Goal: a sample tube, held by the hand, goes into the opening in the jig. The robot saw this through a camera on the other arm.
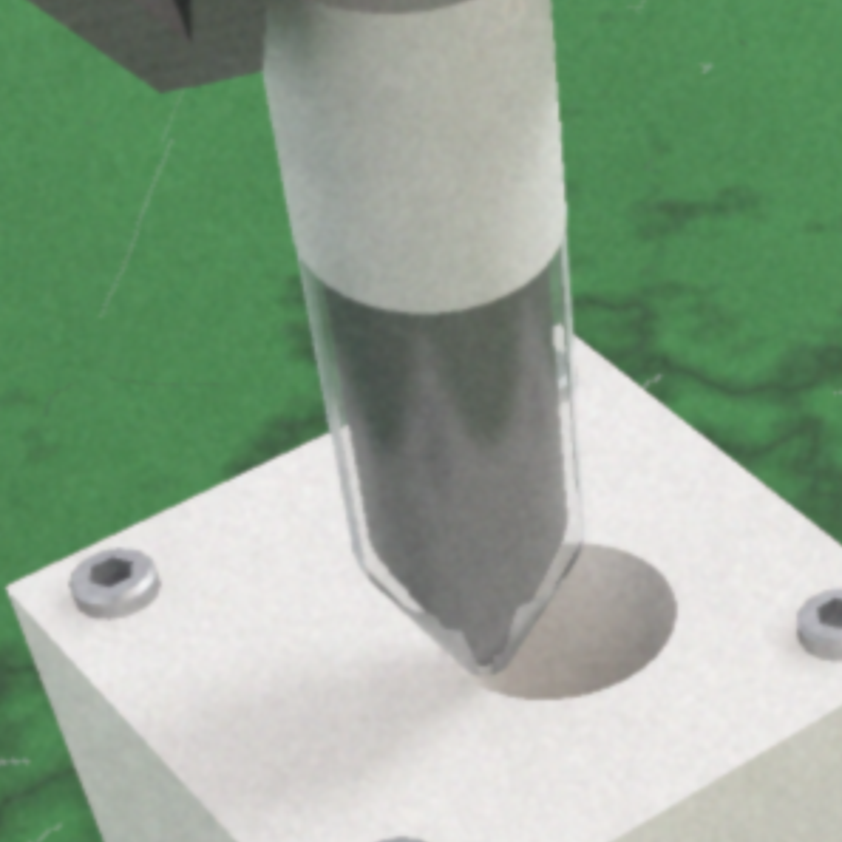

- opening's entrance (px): (560, 619)
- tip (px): (484, 654)
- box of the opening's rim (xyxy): [442, 542, 677, 700]
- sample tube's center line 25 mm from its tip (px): (451, 393)
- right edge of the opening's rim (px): (675, 597)
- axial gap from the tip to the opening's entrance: 0.5 mm
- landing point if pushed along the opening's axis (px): (486, 660)
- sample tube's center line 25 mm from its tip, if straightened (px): (418, 348)
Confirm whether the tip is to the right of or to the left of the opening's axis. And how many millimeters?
5.3 mm left
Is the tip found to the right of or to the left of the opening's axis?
left
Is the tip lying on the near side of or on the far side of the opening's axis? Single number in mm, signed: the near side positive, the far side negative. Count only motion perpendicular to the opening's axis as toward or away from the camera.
2.7
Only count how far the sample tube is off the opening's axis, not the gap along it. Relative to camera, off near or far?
Near
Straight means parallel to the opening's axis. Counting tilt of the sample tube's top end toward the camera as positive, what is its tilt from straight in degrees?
10°
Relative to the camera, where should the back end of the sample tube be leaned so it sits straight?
Away from the camera
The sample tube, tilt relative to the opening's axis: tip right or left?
left
